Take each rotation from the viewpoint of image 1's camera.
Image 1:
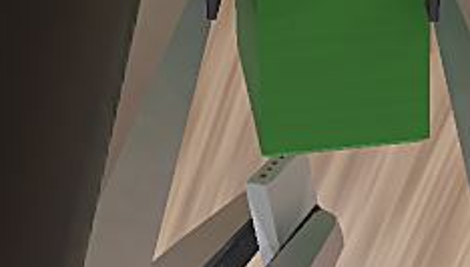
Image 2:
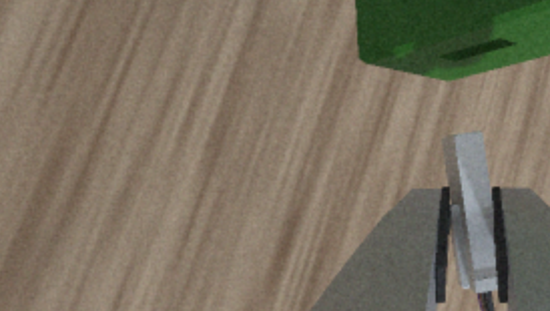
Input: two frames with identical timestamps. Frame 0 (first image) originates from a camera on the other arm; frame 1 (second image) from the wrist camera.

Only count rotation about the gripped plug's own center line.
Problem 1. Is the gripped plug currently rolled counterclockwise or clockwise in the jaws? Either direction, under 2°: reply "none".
counterclockwise
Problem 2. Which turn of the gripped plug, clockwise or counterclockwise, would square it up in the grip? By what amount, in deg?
clockwise, 11.1°
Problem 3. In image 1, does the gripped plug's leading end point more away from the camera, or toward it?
toward
